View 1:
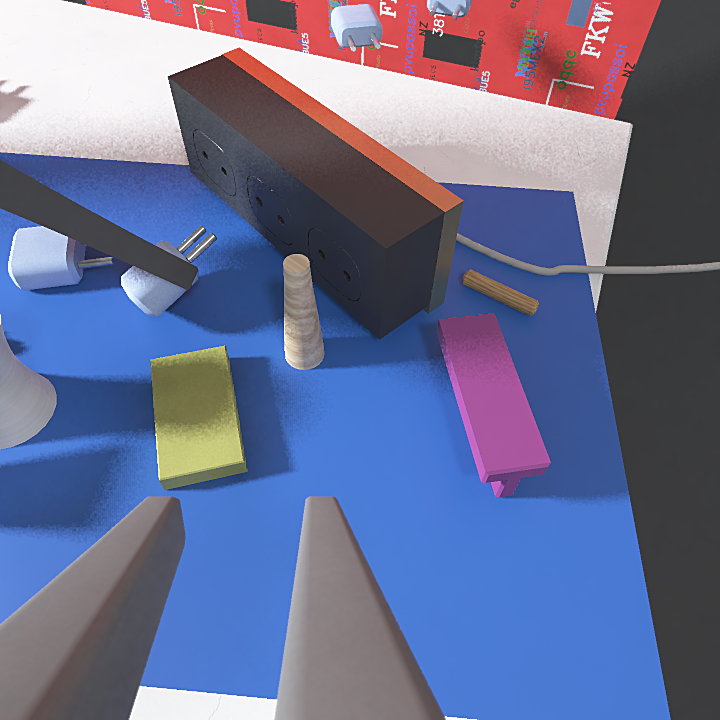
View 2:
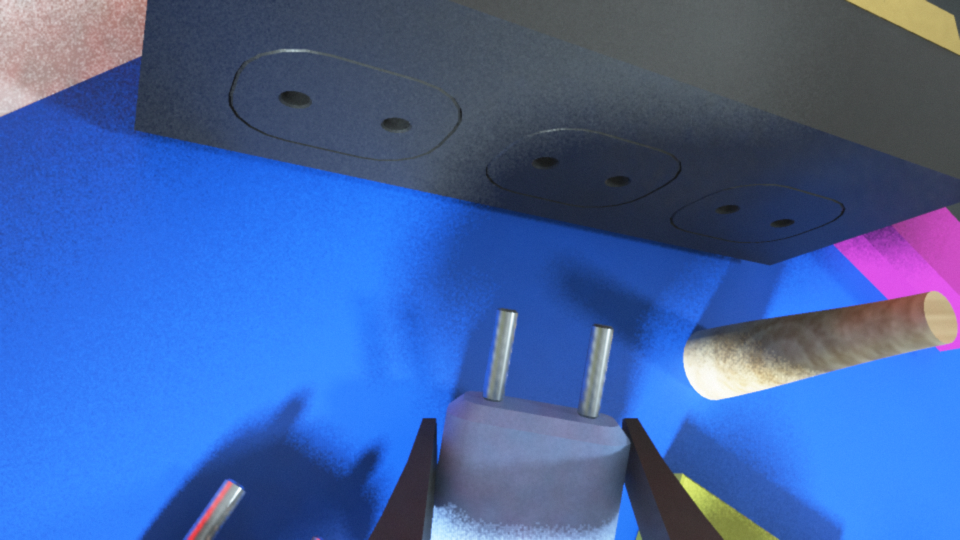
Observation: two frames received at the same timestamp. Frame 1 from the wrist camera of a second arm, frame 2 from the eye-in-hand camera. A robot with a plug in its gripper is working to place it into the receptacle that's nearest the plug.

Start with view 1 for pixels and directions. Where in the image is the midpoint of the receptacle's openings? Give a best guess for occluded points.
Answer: (270, 210)
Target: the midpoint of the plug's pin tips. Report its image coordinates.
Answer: (209, 231)
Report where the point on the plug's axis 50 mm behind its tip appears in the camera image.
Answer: (136, 298)
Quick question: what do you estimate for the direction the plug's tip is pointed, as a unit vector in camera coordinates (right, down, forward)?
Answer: [0.71, -0.70, 0.09]
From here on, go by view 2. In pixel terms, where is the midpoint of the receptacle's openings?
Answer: (582, 172)
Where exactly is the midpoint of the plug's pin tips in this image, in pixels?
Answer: (555, 316)
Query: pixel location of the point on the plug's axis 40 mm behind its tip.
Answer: (521, 516)
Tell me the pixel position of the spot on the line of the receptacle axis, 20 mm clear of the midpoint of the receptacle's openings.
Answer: (586, 260)
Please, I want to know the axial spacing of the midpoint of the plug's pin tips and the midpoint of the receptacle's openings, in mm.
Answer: 32.7 mm
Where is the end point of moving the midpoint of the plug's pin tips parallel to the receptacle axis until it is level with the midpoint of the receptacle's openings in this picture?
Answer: (551, 166)
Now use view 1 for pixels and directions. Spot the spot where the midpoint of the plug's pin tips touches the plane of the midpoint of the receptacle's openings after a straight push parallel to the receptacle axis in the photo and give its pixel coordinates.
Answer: (261, 204)
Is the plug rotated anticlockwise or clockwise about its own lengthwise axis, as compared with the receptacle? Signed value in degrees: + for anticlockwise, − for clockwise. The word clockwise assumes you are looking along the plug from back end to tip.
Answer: +28
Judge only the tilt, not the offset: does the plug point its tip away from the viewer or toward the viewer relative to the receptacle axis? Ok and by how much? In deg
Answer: toward, 14°
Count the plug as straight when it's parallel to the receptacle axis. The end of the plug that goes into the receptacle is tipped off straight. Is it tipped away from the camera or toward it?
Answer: toward
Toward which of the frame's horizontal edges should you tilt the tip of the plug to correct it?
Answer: Toward the bottom edge
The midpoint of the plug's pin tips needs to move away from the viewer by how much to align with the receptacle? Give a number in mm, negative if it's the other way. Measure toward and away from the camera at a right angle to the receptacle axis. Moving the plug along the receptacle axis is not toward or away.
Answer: -5.9
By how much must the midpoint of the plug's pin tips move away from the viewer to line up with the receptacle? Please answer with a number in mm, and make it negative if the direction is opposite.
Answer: -5.9
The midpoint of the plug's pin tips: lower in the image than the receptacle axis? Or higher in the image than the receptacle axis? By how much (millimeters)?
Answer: higher, 5.0 mm
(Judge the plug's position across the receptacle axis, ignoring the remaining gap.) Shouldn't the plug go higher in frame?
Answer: No
